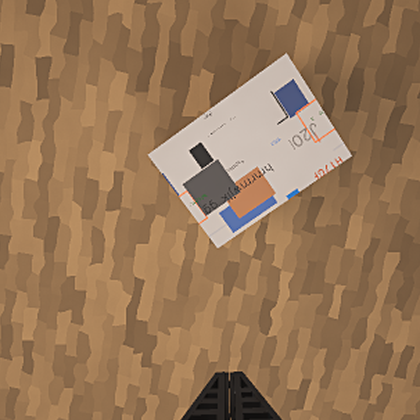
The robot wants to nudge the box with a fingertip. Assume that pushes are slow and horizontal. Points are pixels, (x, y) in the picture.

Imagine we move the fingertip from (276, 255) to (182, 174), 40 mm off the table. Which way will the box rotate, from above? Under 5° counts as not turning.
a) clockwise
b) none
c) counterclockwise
a
